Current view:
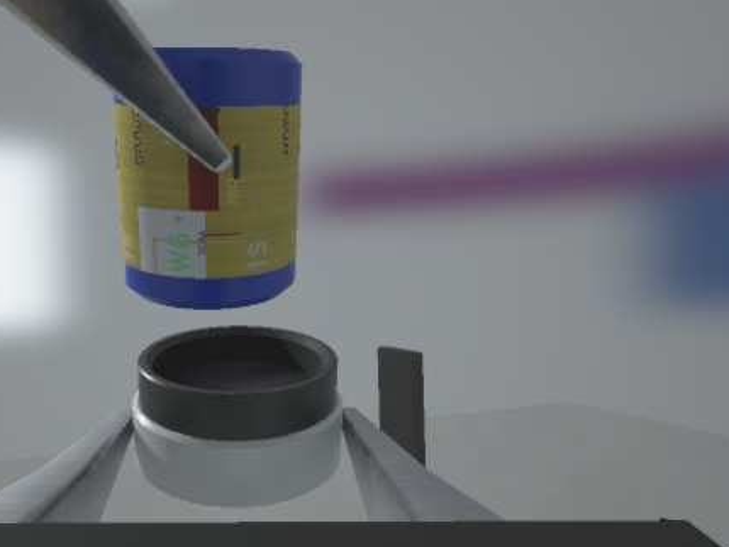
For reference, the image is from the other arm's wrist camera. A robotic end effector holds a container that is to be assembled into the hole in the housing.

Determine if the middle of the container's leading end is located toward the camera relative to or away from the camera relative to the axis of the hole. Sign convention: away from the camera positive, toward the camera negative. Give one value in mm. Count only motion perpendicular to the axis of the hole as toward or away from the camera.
-1

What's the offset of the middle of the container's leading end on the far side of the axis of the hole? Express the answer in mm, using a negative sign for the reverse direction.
-1

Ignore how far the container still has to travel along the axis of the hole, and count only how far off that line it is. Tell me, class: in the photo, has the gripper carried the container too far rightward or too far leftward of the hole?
It has carried it too far leftward.

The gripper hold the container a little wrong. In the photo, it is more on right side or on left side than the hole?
Left side

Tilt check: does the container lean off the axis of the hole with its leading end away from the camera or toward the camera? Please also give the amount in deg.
Away, 5°

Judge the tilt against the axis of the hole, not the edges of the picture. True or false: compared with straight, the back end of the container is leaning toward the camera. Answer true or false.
true

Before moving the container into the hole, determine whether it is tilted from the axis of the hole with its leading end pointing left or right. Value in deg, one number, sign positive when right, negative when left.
0
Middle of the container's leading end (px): (210, 283)
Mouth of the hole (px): (237, 354)
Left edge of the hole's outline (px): (153, 355)
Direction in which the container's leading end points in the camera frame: [-0.01, 0.94, 0.33]
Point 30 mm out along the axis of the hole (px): (237, 221)
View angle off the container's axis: 72°
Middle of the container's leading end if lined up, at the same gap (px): (237, 282)
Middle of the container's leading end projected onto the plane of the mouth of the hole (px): (212, 356)
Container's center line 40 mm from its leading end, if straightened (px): (207, 88)
